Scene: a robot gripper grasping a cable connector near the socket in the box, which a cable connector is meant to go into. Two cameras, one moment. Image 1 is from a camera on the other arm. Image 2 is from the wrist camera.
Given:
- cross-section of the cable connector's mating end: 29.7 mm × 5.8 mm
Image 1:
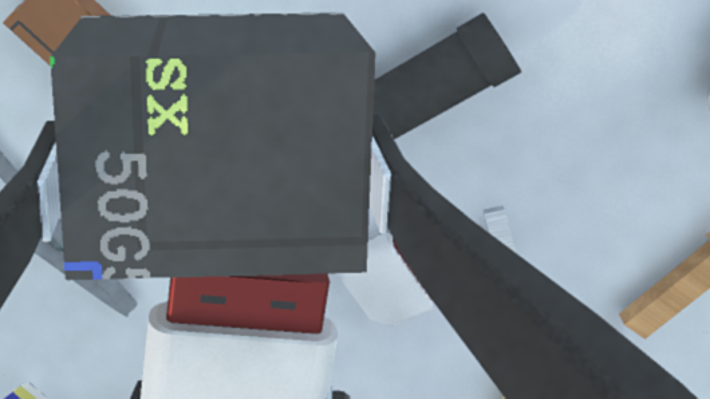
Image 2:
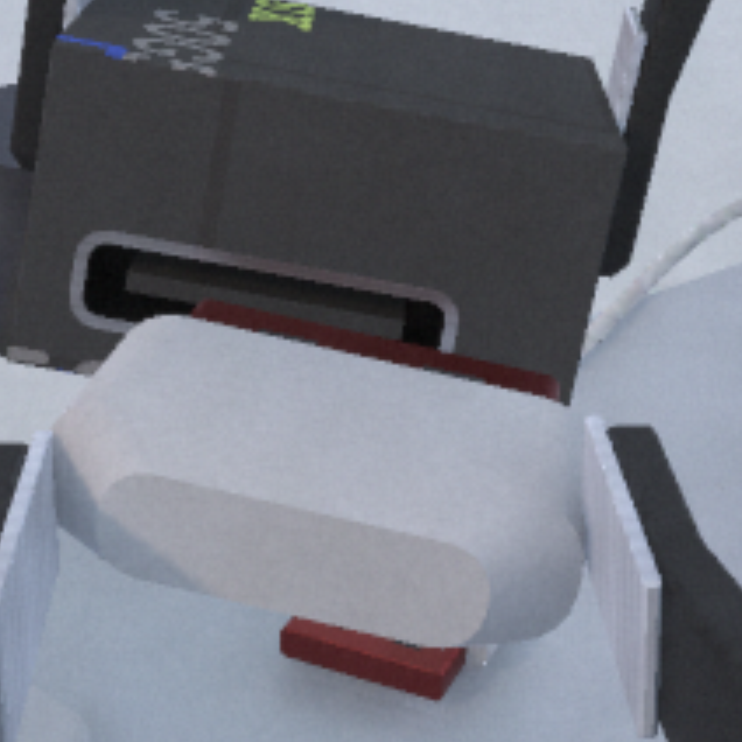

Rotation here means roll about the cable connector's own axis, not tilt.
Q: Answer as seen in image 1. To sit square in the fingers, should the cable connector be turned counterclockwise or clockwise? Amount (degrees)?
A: 11.5° clockwise
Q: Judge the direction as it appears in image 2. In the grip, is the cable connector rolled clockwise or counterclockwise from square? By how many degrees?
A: 11.5° clockwise
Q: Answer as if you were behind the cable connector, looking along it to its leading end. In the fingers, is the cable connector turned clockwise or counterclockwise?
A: clockwise
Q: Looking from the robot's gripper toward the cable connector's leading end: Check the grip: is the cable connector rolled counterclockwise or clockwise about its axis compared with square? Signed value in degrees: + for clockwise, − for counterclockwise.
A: 11.5
